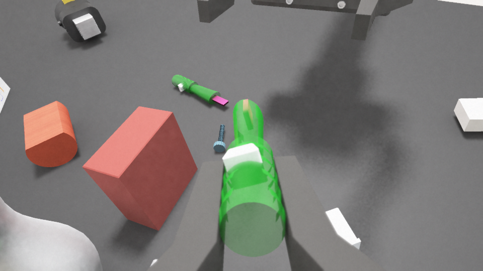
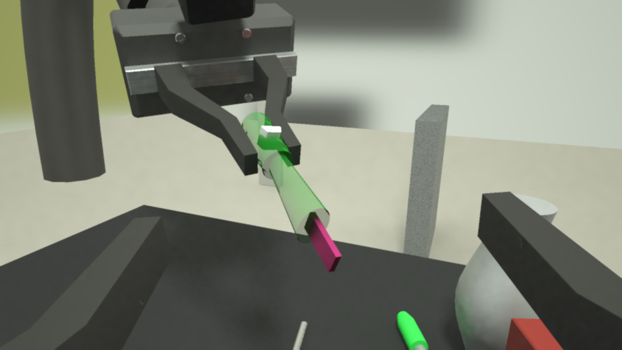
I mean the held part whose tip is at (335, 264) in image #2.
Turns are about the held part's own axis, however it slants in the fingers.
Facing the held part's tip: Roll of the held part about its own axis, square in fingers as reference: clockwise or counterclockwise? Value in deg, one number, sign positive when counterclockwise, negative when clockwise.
-12
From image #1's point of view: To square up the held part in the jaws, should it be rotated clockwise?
Yes
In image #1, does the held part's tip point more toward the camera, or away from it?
Away
